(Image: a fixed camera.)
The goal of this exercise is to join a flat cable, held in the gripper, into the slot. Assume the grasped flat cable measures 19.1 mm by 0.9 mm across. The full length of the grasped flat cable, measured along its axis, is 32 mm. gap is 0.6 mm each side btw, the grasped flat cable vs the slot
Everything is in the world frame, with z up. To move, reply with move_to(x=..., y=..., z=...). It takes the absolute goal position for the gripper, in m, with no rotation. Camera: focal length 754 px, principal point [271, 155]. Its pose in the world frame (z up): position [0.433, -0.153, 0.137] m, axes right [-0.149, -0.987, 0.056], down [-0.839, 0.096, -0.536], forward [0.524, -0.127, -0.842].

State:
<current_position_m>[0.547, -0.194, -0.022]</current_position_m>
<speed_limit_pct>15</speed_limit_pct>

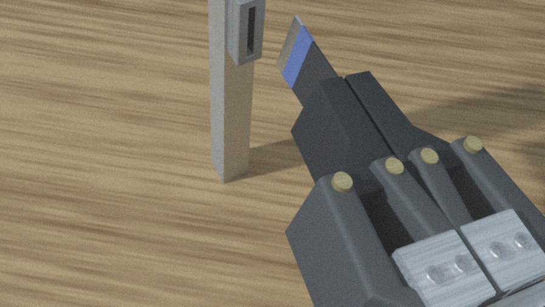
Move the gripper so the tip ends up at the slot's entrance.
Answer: move_to(x=0.551, y=-0.185, z=-0.023)
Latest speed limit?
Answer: 15%
